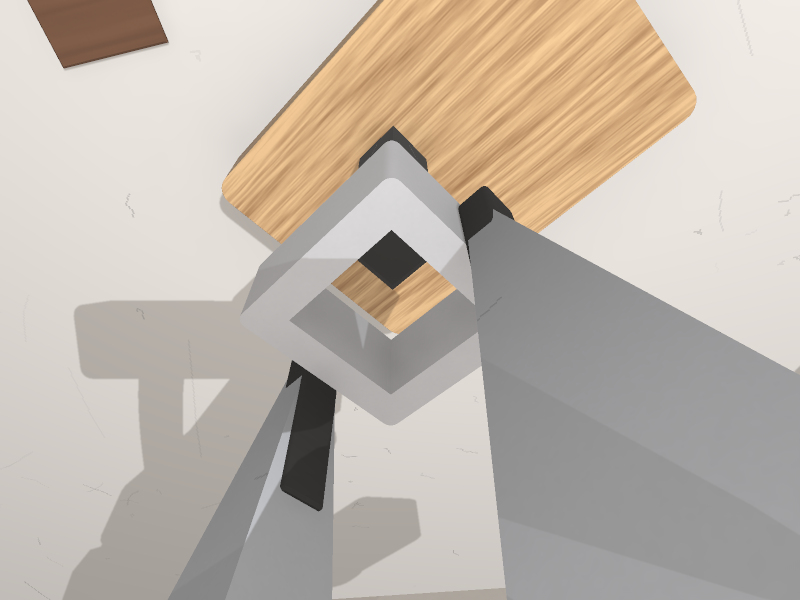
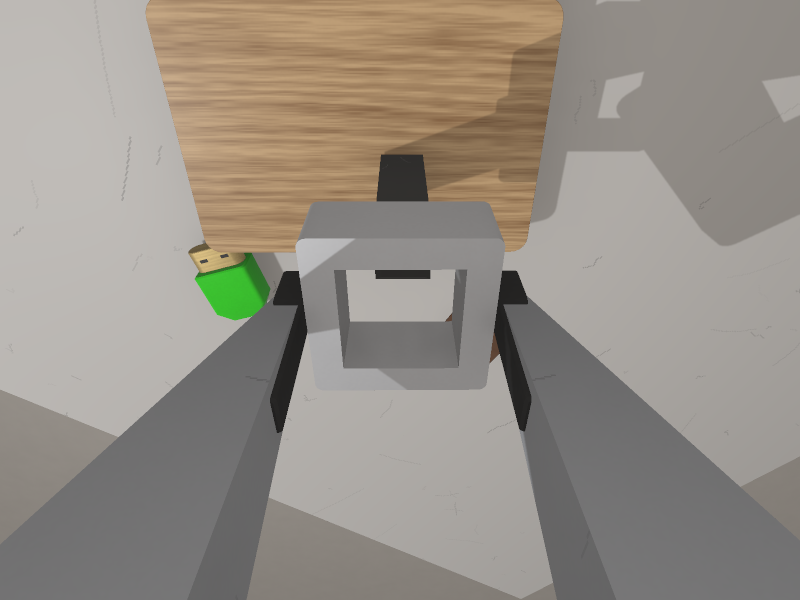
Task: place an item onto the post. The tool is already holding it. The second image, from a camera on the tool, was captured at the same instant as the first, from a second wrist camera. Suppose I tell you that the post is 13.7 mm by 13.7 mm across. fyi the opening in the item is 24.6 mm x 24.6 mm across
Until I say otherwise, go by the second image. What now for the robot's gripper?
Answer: It's lined up and straight, so push it straight on.
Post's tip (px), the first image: [392, 255]
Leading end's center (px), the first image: [391, 270]
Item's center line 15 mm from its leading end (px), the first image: [391, 315]
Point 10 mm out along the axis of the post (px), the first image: [392, 281]
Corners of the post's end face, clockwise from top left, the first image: [357, 255], [393, 223], [428, 255], [392, 285]
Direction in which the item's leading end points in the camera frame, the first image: [-0.01, -0.57, 0.82]
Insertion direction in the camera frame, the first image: [-0.01, -0.57, 0.82]
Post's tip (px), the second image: [402, 258]
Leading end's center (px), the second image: [400, 278]
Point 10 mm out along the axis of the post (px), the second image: [403, 280]
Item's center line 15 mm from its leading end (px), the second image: [400, 318]
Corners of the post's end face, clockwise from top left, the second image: [380, 238], [425, 238], [424, 276], [381, 276]
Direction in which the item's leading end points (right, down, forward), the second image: [-0.01, -0.57, 0.82]
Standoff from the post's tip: 8 mm
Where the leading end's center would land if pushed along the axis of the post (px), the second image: [400, 261]
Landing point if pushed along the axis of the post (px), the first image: [391, 251]
